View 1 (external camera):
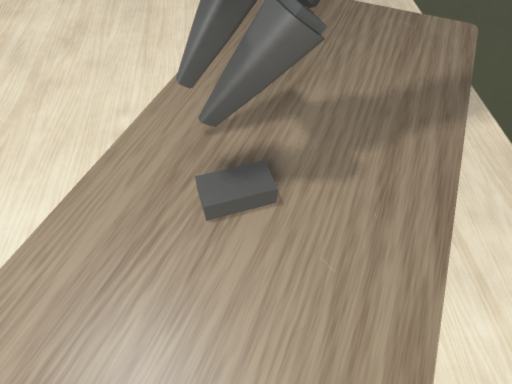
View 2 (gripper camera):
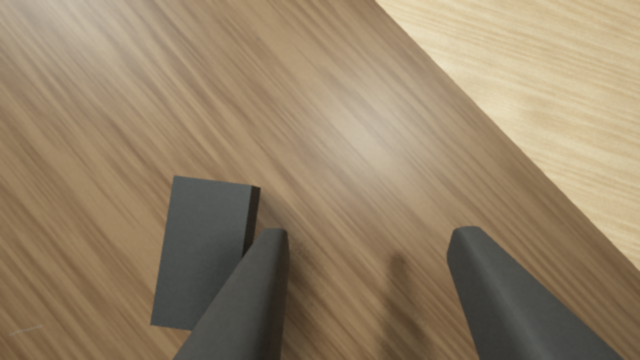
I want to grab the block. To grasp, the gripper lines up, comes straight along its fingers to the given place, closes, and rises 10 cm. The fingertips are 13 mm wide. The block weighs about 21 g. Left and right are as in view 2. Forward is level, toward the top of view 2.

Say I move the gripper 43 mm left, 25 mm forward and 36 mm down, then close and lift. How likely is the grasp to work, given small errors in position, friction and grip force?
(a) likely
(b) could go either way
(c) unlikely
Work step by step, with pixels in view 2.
Open fingertips: (184, 162) and (293, 161)
Their height above the table: 12 mm
Way in: a finger hits the block at (170, 197).
Answer: c
